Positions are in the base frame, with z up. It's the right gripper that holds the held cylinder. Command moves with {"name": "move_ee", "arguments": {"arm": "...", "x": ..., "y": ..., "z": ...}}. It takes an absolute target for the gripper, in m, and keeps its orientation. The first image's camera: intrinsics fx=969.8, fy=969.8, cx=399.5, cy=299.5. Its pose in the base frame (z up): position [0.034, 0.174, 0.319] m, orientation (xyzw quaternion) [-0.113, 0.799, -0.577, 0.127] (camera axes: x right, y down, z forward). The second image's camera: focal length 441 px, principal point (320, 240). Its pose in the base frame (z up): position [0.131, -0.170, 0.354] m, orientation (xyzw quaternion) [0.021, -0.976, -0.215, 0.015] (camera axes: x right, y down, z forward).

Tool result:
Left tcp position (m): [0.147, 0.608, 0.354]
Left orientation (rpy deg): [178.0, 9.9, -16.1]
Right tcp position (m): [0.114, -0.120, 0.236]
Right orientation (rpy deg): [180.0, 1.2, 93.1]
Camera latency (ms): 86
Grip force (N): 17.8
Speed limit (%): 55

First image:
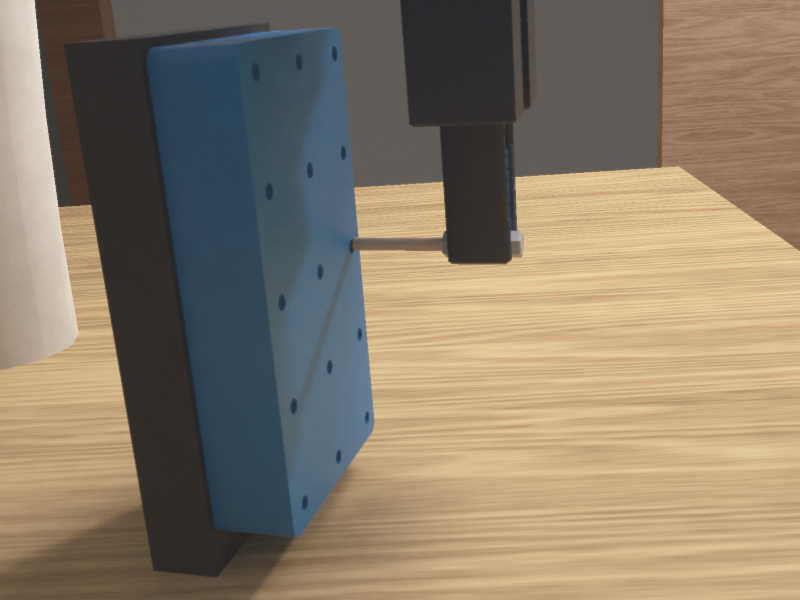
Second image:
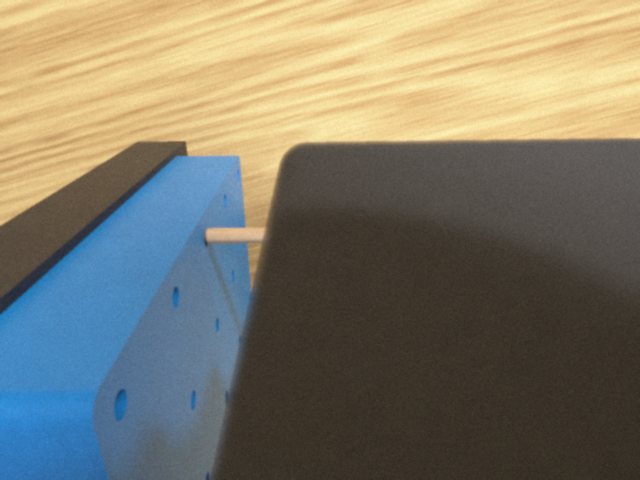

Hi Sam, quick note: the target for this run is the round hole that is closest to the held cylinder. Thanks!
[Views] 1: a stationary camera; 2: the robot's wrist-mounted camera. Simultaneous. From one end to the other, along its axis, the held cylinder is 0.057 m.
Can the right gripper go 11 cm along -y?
{"name": "move_ee", "arguments": {"arm": "right", "x": 0.114, "y": -0.230, "z": 0.236}}

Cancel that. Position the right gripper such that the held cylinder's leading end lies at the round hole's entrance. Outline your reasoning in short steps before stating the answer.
Now at [0.114, -0.120, 0.236]
Move by [0.000, 0.001, -0.001]
x: 0.114 + 0.000 = 0.114
y: -0.120 + 0.001 = -0.119
z: 0.236 - 0.001 = 0.235
So: {"name": "move_ee", "arguments": {"arm": "right", "x": 0.114, "y": -0.119, "z": 0.235}}
